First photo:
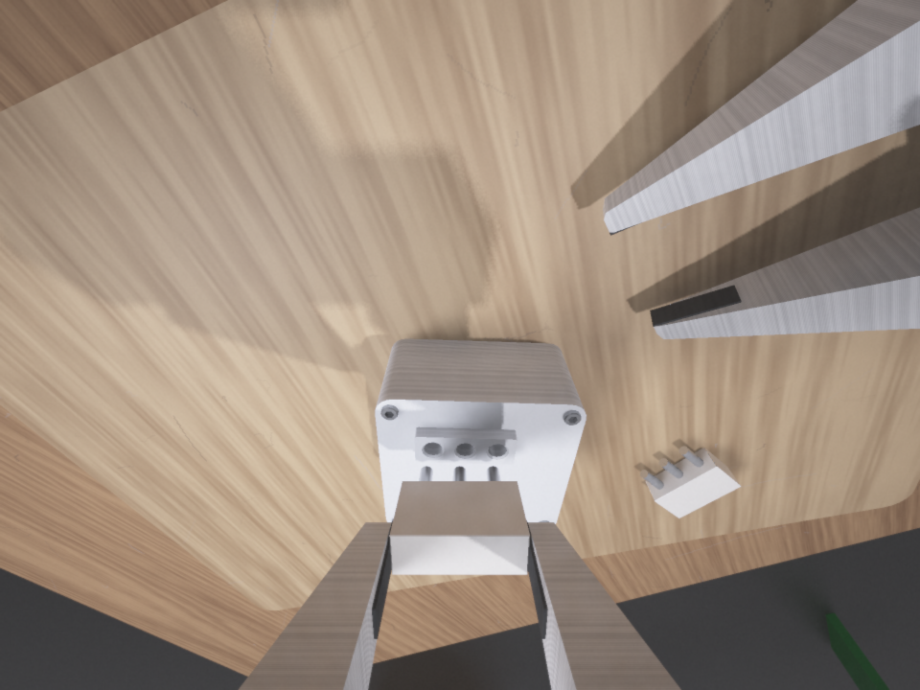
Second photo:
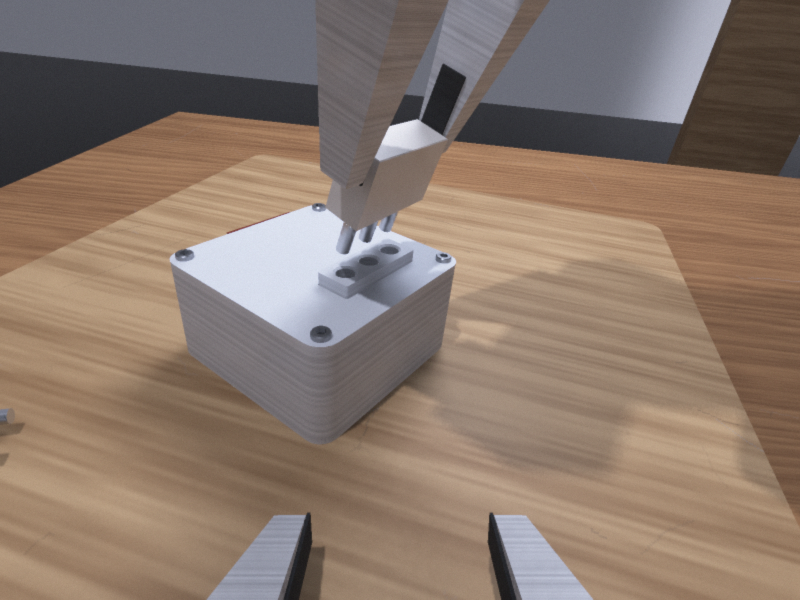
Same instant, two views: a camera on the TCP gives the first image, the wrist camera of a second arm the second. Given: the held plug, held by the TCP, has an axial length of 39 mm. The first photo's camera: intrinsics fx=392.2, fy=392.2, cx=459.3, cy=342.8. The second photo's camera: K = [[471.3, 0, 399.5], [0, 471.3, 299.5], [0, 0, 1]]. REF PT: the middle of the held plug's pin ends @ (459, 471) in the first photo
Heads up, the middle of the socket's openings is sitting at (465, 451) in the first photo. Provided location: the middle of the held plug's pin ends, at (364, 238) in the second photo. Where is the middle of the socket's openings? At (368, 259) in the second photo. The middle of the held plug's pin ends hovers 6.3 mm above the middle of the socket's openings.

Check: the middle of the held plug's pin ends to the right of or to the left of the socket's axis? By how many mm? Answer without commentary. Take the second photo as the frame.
left, 2 mm
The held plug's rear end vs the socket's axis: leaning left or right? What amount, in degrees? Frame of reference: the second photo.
right, 13.7 deg
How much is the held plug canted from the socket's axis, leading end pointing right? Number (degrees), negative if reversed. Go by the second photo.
-13.7
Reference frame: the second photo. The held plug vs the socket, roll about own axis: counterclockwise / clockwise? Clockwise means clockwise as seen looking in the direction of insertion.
counterclockwise
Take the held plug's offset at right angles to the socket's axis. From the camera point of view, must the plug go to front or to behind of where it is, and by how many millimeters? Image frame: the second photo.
To front, 4 mm
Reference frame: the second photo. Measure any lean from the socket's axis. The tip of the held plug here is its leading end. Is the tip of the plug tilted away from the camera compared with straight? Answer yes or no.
yes
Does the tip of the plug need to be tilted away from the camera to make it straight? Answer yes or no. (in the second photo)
no
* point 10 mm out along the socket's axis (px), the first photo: (465, 473)
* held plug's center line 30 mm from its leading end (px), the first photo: (459, 532)
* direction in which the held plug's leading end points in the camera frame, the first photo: [0.00, -0.27, 0.96]
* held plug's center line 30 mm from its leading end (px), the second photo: (391, 163)
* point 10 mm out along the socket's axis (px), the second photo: (370, 233)
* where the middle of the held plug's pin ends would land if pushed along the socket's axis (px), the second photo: (364, 254)
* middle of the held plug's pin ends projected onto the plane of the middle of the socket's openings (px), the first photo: (459, 458)
